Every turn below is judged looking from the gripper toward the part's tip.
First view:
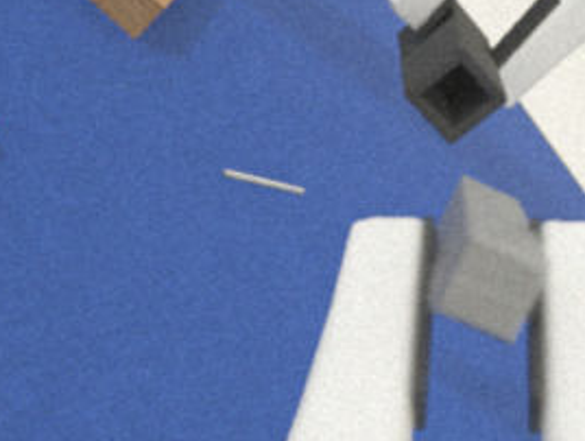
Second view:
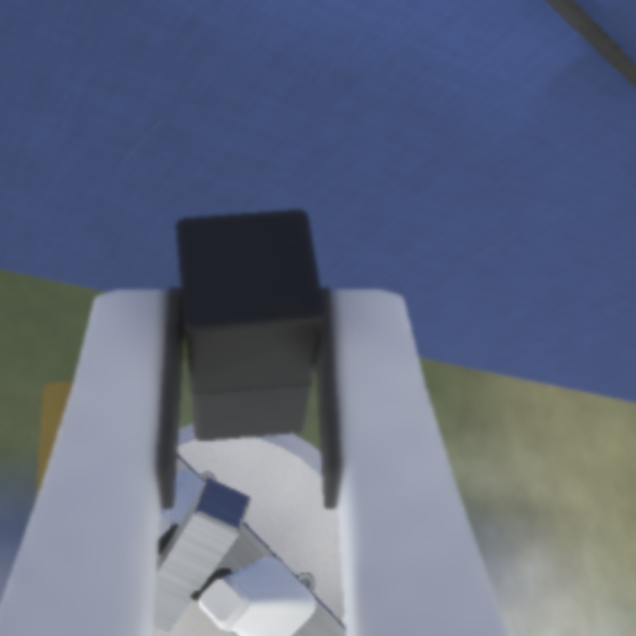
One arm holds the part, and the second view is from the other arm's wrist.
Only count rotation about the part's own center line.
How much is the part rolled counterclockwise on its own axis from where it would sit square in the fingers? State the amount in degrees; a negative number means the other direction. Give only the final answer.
-24
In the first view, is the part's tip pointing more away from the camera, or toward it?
away
